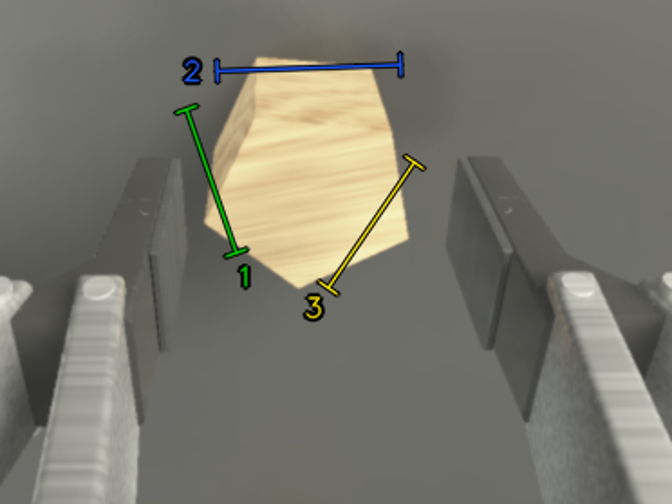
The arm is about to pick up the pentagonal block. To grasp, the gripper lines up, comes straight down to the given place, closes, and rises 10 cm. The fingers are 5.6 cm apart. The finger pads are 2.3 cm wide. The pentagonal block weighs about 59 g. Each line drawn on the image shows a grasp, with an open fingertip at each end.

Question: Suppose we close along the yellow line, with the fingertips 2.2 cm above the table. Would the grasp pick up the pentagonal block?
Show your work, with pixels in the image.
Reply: Open fingertips: (328, 287) and (414, 162)
Way in: a finger hits the pentagonal block at (394, 183).
Answer: No.
